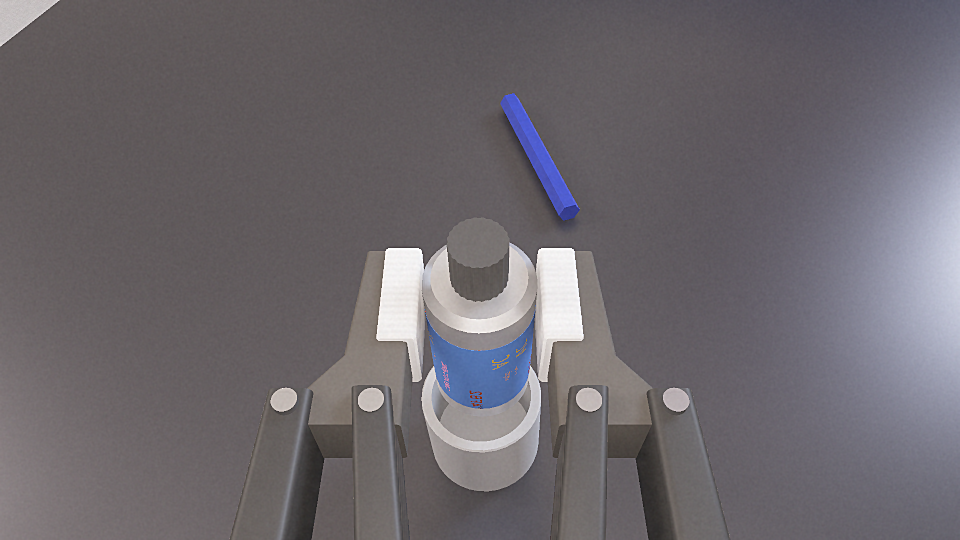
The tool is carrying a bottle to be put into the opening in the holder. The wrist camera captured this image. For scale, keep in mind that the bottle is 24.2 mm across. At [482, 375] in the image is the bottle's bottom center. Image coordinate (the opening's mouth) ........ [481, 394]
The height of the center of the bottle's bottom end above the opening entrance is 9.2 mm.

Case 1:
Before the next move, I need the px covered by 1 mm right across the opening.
3.7
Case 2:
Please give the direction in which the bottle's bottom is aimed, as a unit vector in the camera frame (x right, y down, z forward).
[0.02, 0.56, 0.83]
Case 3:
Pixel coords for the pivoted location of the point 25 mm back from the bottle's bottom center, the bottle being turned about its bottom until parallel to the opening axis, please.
[478, 324]
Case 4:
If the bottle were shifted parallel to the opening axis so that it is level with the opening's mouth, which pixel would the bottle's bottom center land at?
[483, 391]
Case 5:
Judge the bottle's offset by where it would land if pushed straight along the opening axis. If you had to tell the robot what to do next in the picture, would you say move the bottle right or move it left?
I'd say move it left.
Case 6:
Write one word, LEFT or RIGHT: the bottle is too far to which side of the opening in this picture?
RIGHT
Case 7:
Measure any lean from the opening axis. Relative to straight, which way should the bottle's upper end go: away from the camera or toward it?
Its upper end should go away from the camera.
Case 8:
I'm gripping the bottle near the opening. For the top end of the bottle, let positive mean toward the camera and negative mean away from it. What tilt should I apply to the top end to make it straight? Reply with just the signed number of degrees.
-3
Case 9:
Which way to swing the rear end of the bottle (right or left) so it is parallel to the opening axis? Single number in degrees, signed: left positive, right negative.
1
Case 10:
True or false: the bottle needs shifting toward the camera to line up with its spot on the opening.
True
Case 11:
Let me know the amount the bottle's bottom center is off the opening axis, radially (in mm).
1.1
